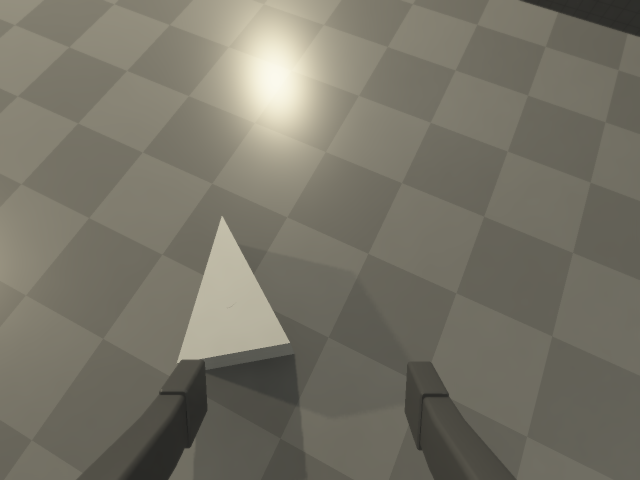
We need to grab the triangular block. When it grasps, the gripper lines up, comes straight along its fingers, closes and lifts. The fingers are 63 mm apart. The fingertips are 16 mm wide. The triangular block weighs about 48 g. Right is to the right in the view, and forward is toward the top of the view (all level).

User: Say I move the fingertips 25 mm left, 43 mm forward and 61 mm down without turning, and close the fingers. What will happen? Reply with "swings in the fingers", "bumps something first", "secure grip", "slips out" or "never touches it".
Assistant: secure grip
